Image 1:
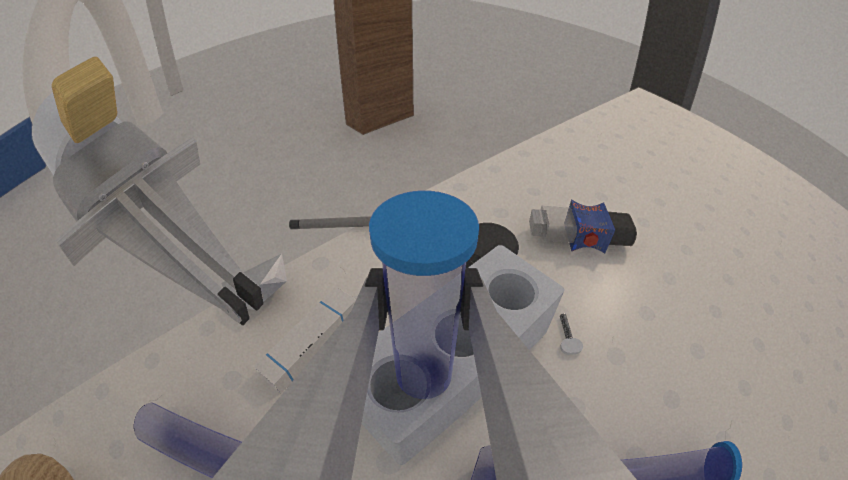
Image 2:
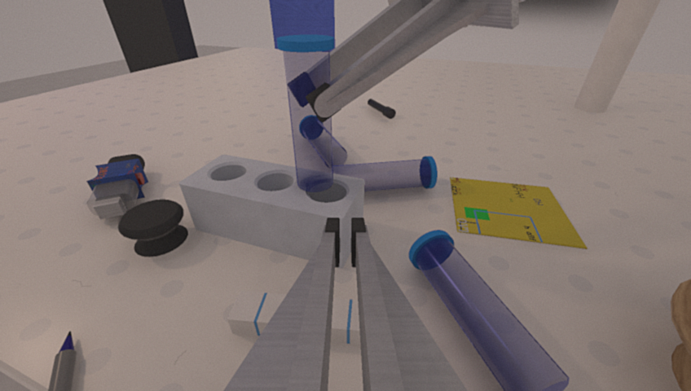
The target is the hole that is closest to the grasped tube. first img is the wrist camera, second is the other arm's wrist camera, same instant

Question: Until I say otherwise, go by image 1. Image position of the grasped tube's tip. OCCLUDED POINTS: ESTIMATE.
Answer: [423, 375]

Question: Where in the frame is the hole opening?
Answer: [398, 382]

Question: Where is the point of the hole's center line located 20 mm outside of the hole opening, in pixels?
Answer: [395, 363]

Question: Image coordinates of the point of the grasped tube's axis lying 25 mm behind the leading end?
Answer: [423, 349]

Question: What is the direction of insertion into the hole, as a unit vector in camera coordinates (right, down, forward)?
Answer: [0.00, 0.73, 0.69]

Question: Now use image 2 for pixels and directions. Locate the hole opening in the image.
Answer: [327, 190]

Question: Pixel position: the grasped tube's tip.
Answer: [315, 183]

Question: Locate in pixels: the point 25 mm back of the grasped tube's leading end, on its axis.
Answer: [313, 153]

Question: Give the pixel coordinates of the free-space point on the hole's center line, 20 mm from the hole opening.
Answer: [326, 165]

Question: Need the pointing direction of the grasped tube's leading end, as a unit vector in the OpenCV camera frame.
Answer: [0.00, 0.83, 0.56]

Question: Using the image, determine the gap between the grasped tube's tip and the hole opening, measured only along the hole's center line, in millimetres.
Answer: 0.1

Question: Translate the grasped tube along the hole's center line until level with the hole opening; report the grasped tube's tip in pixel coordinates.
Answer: [315, 183]

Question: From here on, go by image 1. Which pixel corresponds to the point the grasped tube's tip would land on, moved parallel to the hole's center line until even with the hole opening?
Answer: [423, 375]

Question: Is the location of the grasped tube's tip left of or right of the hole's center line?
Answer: right

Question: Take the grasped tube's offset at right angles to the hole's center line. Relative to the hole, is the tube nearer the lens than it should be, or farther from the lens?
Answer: Farther

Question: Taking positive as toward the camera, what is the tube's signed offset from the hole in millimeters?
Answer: -3.3 mm
